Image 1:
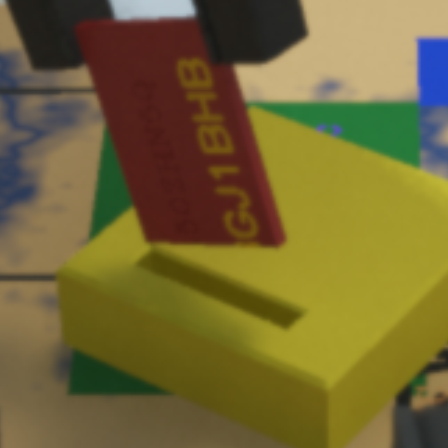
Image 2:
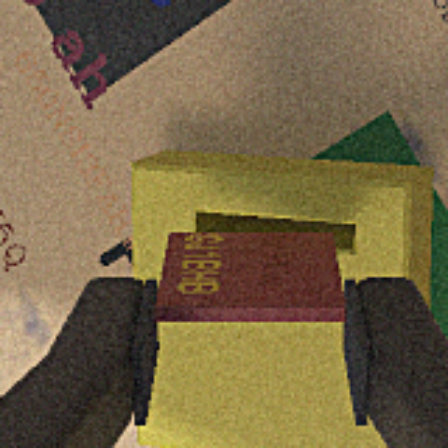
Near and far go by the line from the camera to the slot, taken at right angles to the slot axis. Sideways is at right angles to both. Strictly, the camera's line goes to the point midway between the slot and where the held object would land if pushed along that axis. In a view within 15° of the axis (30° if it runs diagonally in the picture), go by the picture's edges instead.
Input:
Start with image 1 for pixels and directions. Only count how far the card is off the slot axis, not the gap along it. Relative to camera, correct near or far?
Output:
Far
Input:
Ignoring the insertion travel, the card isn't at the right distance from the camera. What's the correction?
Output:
Move it farther from the camera.
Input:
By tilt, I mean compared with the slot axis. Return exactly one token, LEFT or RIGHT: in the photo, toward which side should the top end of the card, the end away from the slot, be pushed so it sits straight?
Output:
RIGHT
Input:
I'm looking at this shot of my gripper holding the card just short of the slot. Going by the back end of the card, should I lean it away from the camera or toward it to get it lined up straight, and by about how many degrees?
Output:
Toward the camera, 17°
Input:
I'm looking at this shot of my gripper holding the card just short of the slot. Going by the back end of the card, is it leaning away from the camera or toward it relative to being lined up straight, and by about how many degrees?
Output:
Away from the camera, 17°
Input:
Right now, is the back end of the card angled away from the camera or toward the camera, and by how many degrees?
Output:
Away from the camera, 17 degrees
